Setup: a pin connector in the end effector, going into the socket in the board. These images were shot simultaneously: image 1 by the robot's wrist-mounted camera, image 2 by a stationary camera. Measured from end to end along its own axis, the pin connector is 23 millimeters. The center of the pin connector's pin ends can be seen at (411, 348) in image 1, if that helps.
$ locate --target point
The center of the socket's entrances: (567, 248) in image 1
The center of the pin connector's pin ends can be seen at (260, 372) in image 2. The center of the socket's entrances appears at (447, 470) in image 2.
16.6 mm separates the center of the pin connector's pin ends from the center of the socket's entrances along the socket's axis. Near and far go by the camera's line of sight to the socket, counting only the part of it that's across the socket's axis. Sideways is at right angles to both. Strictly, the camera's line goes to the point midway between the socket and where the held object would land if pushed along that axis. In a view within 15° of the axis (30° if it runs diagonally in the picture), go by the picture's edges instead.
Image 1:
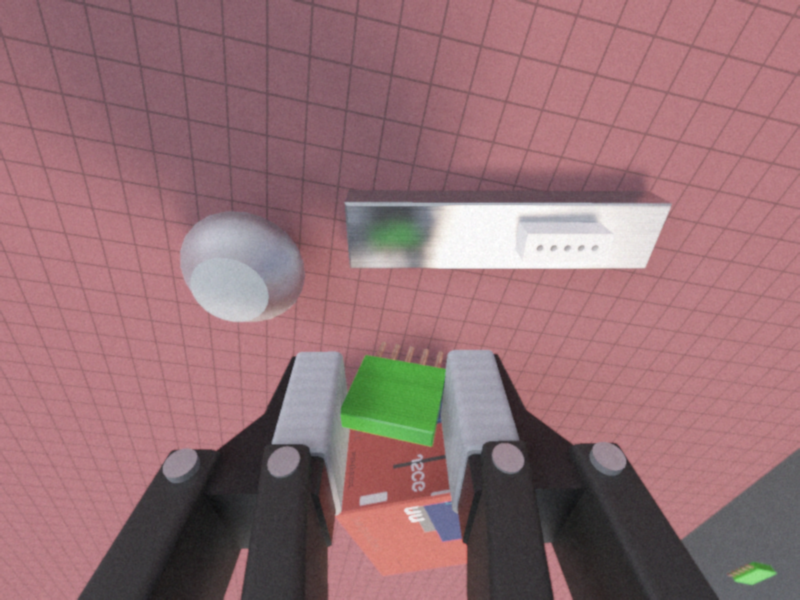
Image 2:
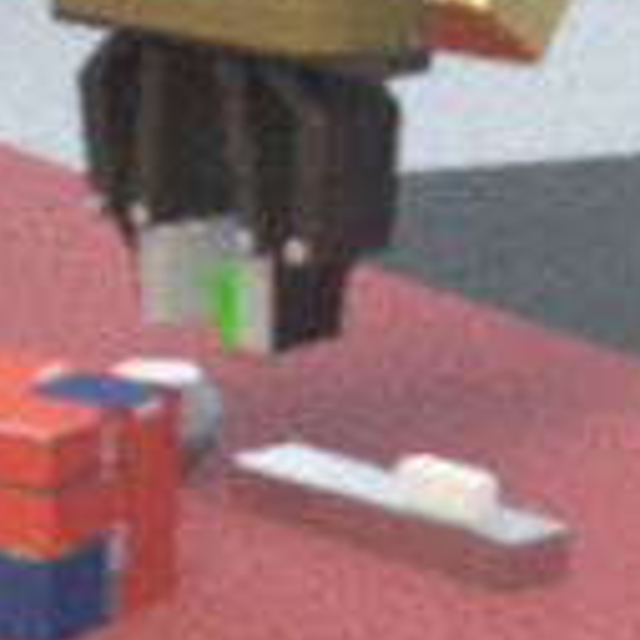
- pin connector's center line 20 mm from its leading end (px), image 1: (389, 416)
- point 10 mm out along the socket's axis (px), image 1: (585, 267)
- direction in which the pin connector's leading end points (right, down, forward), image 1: [0.25, -0.56, 0.79]
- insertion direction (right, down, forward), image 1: [-0.02, -0.55, 0.83]
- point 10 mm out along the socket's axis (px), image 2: (449, 425)
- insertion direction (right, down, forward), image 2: [-0.05, 0.97, 0.23]
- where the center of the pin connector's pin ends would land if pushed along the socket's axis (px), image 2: (258, 446)
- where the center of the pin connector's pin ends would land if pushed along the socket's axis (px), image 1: (409, 308)
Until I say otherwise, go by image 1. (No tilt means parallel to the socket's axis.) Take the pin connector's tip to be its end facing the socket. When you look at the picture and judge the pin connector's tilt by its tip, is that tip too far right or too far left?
The tip is too far right.
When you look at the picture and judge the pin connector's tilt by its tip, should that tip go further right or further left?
The tip should go further left.
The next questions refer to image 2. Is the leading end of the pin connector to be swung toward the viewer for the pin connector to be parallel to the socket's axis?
no
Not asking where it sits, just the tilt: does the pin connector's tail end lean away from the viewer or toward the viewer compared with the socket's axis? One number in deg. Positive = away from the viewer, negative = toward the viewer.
10
